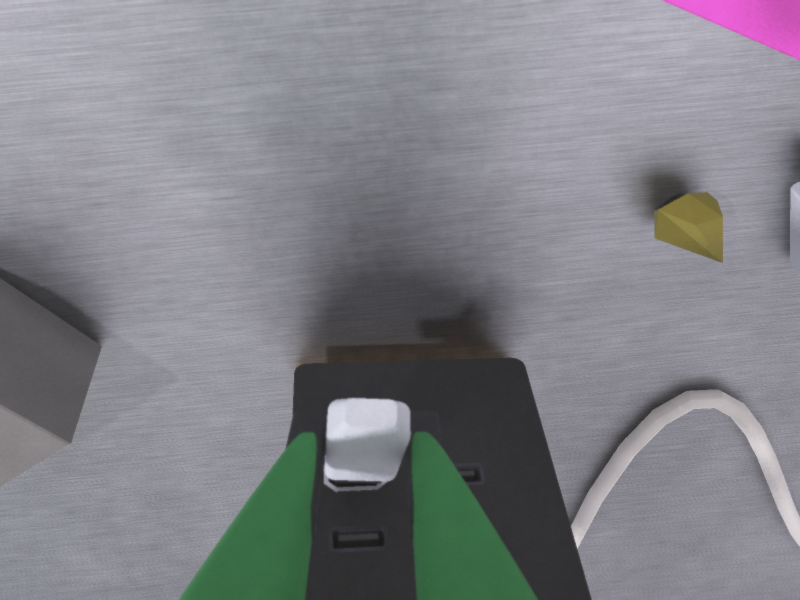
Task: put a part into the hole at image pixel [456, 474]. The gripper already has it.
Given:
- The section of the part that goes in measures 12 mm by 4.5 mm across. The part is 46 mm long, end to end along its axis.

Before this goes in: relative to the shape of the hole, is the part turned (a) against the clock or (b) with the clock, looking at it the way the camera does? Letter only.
b
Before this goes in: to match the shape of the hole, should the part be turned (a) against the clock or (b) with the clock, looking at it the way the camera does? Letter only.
a
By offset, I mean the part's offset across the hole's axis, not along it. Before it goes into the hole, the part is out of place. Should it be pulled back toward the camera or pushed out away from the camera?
Pushed out
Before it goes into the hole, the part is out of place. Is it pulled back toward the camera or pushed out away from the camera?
Pulled back
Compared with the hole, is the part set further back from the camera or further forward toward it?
Further forward
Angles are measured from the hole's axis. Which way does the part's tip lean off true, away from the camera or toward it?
Away
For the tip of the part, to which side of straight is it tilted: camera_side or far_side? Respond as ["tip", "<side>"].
["tip", "far_side"]
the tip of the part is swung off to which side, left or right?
left
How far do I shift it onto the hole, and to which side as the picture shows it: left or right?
26 mm to the right
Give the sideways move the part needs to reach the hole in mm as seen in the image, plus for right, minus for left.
+26 mm
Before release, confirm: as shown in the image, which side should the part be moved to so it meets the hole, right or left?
Right
